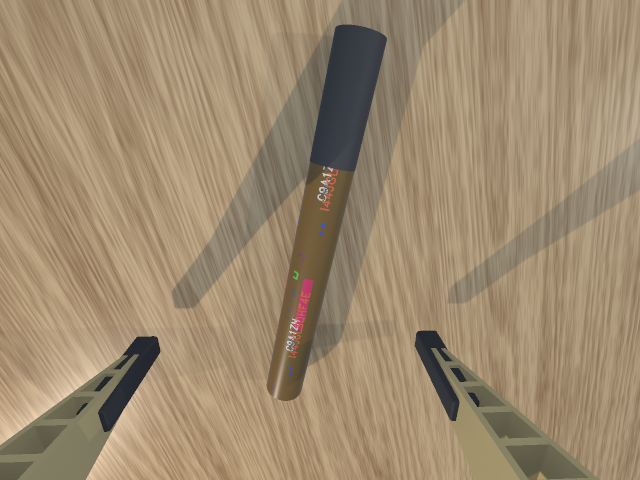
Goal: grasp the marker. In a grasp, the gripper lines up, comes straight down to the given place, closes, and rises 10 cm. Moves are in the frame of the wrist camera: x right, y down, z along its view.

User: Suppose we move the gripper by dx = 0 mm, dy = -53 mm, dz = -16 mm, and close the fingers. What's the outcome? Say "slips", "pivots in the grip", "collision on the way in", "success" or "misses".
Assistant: success
